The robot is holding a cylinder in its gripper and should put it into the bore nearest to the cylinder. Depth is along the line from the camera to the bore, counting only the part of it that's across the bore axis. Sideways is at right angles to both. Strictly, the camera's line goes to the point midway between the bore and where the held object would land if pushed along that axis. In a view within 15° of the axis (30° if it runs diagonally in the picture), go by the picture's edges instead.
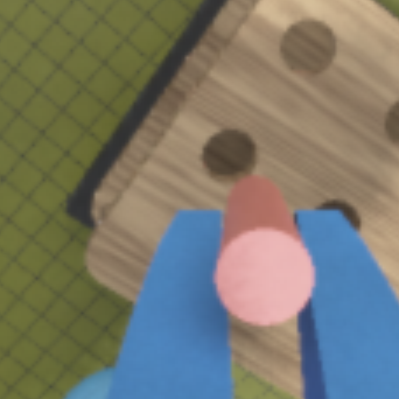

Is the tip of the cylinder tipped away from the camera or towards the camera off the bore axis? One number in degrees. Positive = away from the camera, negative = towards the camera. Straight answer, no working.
+14
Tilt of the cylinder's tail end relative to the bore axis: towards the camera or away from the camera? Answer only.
towards
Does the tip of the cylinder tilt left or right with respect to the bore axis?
right
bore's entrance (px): [230, 156]
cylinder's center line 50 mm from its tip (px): [260, 241]
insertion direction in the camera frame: [-0.05, -0.31, 0.95]
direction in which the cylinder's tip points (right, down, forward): [0.07, -0.10, 0.99]
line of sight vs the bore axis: 17°
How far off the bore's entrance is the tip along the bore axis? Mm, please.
Hard to tell from this far: roughly 21 to 42 mm. A closer look would help.
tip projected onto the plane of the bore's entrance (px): [234, 153]
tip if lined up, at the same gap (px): [249, 206]
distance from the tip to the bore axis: 1.3 mm
